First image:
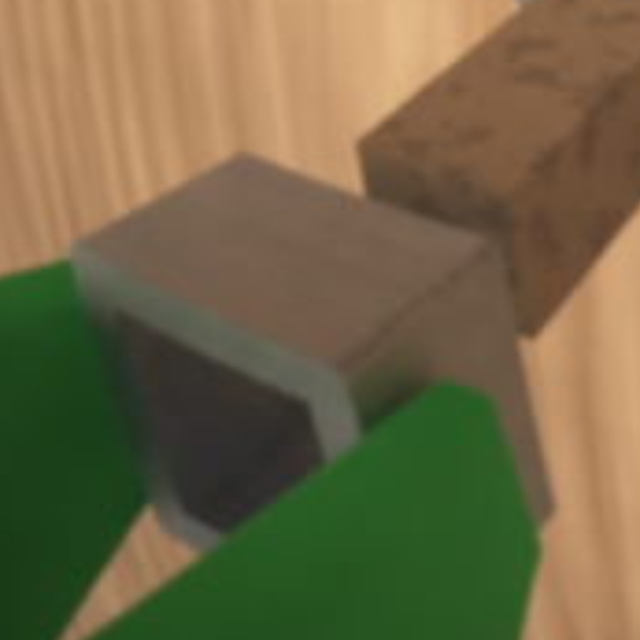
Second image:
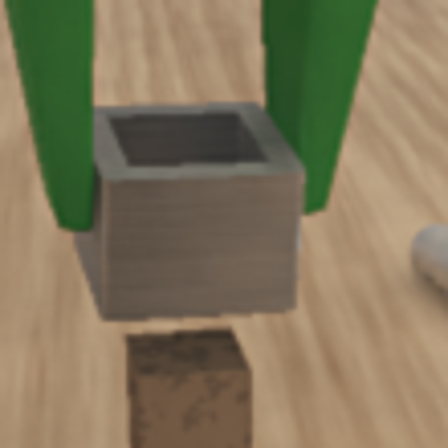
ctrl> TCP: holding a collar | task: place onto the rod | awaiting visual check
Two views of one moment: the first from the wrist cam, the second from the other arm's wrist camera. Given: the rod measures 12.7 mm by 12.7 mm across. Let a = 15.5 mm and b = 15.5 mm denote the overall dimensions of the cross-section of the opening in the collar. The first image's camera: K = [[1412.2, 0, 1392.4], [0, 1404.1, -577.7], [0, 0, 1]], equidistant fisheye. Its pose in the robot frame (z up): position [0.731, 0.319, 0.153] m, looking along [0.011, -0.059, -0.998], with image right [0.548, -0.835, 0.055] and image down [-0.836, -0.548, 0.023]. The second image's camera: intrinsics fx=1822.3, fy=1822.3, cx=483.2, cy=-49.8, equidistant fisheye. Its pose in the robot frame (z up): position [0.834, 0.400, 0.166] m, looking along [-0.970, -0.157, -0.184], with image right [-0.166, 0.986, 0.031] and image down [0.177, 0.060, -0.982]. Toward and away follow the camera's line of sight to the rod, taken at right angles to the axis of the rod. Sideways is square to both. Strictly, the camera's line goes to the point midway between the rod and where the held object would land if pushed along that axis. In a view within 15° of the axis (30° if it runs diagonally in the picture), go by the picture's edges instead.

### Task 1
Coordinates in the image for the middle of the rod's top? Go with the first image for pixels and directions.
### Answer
[442, 244]
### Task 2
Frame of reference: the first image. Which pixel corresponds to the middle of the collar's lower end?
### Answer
[390, 338]
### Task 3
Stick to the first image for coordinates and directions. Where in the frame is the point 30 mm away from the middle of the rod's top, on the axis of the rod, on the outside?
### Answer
[193, 501]
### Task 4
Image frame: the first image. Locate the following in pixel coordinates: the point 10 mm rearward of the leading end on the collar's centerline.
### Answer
[303, 409]
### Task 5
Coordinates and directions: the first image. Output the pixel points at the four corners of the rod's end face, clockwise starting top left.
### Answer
[354, 141], [507, 194], [534, 341], [385, 287]
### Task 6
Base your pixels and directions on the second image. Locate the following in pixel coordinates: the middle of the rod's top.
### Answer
[186, 351]
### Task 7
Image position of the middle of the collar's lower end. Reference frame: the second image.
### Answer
[180, 275]
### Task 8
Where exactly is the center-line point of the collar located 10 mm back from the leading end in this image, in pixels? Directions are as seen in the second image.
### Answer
[183, 194]
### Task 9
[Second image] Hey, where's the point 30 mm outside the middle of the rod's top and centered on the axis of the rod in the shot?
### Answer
[182, 98]
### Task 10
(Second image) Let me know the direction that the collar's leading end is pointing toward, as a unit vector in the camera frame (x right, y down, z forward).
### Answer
[-0.09, 0.96, 0.26]
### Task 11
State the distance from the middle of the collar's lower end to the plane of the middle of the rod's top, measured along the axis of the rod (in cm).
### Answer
0.8
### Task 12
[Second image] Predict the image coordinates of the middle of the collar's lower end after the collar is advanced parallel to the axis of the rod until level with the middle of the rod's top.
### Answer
[182, 342]
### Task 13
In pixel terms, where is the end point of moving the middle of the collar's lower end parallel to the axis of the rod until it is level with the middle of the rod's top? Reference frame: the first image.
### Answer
[450, 274]
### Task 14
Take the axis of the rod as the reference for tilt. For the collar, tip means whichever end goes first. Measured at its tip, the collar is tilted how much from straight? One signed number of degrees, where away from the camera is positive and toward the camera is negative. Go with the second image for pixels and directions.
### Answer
+5°
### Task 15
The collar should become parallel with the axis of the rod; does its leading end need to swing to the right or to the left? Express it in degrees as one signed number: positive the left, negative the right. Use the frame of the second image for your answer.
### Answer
-3
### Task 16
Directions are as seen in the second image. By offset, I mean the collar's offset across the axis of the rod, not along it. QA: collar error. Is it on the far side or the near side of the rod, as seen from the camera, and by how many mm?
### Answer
Far side, 3 mm
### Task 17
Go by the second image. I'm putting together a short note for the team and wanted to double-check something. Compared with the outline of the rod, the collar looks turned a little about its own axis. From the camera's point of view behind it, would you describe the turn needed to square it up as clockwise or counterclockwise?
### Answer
Clockwise
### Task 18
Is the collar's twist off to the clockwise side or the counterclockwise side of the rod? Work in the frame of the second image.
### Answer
counterclockwise
